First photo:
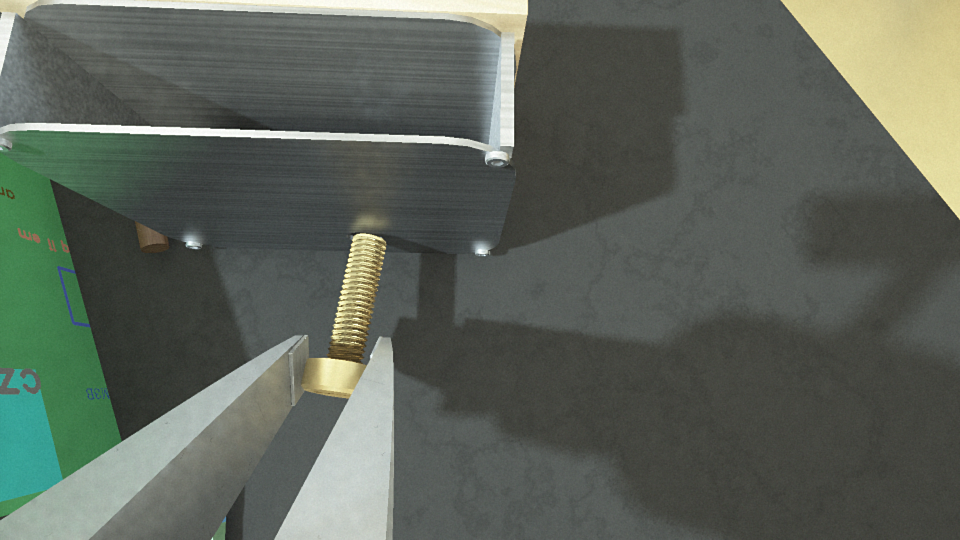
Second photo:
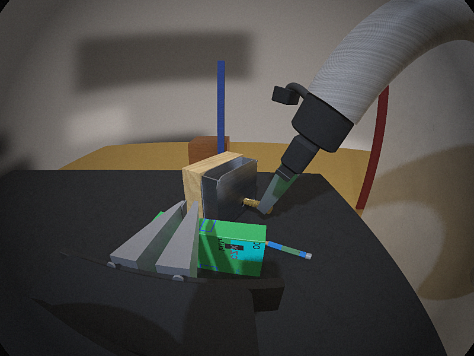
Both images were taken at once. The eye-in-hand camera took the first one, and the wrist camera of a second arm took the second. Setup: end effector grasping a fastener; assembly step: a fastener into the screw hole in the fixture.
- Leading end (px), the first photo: [370, 240]
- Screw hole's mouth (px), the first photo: [364, 237]
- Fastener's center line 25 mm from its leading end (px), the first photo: [355, 309]
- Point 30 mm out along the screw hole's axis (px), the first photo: [358, 321]
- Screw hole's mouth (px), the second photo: [243, 203]
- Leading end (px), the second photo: [245, 201]
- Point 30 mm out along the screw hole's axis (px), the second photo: [257, 208]
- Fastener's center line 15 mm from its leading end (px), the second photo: [251, 202]
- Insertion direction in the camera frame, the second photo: [-0.83, -0.23, 0.50]
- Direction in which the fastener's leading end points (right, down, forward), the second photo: [-0.77, -0.14, 0.63]
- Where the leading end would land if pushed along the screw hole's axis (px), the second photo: [244, 200]
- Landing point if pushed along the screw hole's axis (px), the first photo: [370, 234]

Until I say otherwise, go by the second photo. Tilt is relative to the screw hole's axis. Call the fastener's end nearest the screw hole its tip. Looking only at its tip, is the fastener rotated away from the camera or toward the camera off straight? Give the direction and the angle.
Away from the camera, 9°

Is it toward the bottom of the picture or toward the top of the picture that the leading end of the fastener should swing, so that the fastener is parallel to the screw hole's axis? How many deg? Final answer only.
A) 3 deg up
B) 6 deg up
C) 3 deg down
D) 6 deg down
A

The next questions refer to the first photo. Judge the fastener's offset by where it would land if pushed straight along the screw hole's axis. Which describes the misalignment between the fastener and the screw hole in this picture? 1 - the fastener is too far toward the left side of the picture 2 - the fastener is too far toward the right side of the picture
2

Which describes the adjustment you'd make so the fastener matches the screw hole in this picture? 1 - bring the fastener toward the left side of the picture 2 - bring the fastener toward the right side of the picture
1
